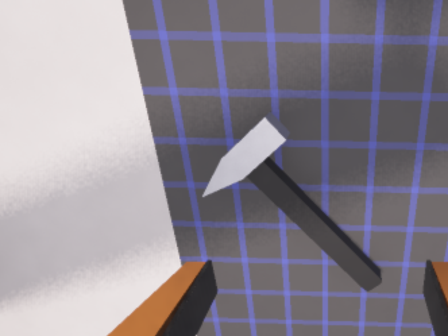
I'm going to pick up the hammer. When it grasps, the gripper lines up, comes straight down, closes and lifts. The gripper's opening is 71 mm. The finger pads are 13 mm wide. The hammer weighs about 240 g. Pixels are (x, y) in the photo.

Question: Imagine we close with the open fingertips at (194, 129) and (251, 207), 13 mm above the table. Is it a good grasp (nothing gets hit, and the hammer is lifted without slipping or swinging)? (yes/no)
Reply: yes
